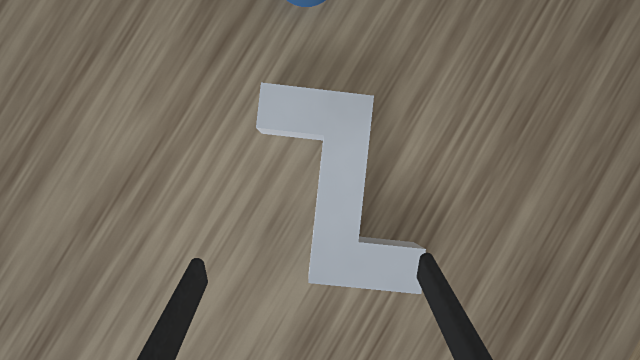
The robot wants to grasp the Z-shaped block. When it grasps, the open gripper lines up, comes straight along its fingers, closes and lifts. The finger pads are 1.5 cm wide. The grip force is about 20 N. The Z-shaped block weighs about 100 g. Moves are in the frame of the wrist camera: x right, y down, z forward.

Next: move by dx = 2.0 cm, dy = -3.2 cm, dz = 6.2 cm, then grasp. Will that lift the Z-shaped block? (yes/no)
yes
